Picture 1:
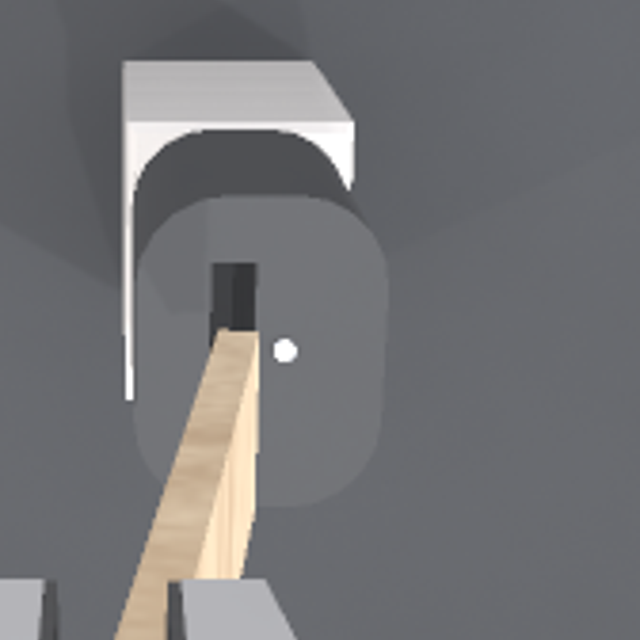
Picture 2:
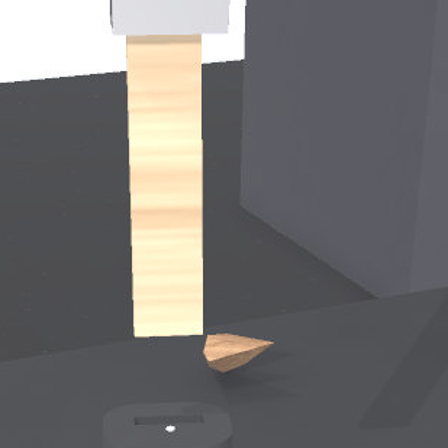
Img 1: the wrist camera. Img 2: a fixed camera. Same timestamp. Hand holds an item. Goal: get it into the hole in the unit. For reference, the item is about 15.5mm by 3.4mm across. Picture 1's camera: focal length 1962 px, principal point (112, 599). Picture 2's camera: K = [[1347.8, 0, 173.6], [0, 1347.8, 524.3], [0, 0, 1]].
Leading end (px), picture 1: (237, 421)
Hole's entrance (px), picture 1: (232, 350)
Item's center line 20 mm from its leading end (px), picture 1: (215, 505)
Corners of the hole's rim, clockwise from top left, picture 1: (211, 263), (256, 263), (251, 434), (208, 434)
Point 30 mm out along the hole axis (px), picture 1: (253, 454)
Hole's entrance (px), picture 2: (168, 419)
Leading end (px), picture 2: (168, 334)
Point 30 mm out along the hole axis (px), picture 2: (168, 300)
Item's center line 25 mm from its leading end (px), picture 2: (166, 223)
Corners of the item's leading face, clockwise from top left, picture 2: (133, 333), (201, 331), (203, 335), (134, 337)
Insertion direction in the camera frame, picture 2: [0.00, 0.86, 0.52]
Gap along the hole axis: 21.4 mm
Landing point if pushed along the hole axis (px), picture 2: (168, 418)
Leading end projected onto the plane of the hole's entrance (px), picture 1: (223, 350)

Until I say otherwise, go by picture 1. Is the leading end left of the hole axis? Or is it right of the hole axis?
Left

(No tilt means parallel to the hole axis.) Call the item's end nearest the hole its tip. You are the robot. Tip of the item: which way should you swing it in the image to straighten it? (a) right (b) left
b

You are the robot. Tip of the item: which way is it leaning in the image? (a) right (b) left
a
